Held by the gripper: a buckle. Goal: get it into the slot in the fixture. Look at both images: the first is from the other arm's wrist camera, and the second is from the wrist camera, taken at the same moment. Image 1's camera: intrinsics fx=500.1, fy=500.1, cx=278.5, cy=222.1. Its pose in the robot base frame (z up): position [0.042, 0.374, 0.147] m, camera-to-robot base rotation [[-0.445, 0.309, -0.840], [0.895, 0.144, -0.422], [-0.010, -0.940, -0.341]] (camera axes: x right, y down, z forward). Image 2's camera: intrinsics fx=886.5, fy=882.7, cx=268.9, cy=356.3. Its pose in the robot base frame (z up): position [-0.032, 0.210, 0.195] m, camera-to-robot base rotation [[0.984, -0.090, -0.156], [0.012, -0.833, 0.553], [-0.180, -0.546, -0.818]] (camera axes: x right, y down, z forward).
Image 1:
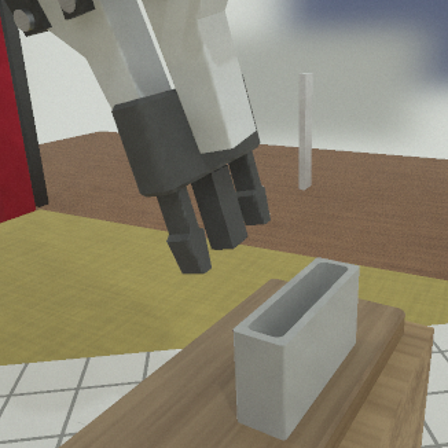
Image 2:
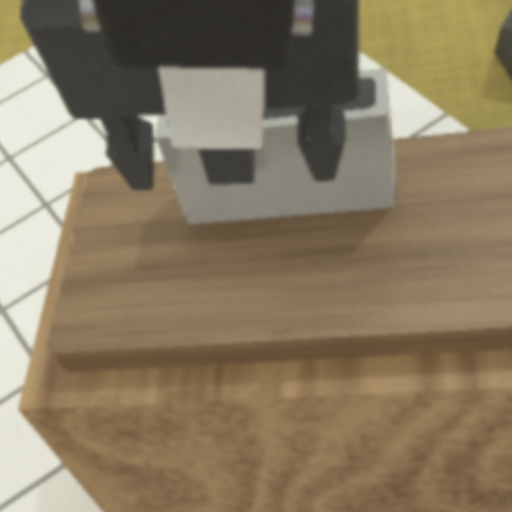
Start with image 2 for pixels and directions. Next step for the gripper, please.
Tilt the buckle's top 13° further from the camera, pivoting on its leading end. Move the buckle 8.7 mm to the right and 20.8 mm further from the camera. Then guide it straight in.
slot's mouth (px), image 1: (303, 294)
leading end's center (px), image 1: (230, 244)
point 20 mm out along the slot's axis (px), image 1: (304, 211)
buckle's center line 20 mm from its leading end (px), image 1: (207, 168)
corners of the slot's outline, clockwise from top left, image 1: (244, 328), (321, 261), (350, 267), (280, 339)
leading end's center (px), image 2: (232, 167)
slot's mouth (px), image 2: (269, 103)
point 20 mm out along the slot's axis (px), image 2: (247, 4)
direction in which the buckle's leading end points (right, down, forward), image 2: [0.10, 0.35, 0.93]
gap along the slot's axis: 6.8 mm
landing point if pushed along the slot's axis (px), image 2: (241, 197)
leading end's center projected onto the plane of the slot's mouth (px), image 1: (231, 269)
